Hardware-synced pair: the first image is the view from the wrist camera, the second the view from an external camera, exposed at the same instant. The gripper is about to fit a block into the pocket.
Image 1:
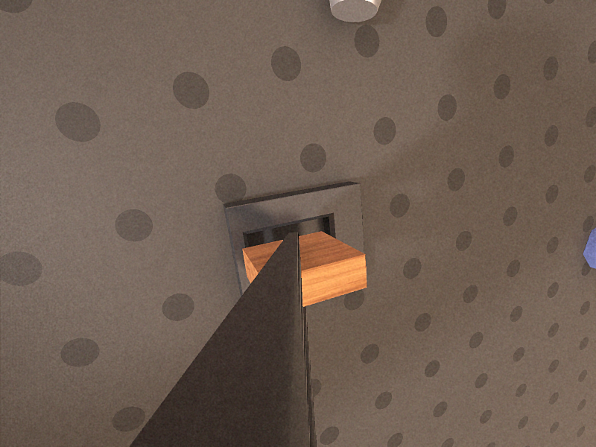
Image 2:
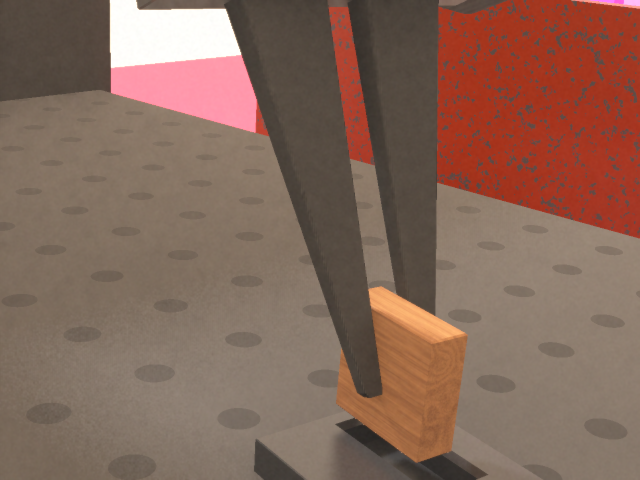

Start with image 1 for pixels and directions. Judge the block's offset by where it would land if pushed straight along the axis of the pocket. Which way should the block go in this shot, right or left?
It should go right.

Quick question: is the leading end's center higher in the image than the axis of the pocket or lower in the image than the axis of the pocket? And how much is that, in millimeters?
lower, 3 mm

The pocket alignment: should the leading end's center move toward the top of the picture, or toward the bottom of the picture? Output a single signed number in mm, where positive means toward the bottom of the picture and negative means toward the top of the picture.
-3

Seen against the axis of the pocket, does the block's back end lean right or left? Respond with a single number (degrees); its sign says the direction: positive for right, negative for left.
1

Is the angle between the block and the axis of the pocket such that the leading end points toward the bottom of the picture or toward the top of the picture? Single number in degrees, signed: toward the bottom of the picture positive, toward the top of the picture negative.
1

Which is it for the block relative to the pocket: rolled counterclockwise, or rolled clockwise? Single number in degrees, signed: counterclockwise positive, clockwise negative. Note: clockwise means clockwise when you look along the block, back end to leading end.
-1
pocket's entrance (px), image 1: (293, 242)
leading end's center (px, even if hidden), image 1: (285, 252)
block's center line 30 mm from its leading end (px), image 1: (309, 275)
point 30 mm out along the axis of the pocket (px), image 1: (317, 263)
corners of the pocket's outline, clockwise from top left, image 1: (247, 235), (330, 217), (333, 249), (253, 269)
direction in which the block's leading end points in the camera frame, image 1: [-0.36, -0.20, 0.91]
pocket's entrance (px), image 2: (408, 448)
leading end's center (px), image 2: (391, 427)
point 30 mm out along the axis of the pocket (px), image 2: (417, 360)
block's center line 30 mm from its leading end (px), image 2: (401, 340)
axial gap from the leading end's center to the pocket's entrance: 5 mm
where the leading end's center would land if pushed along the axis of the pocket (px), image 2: (390, 441)
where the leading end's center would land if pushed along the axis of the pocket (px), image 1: (282, 249)
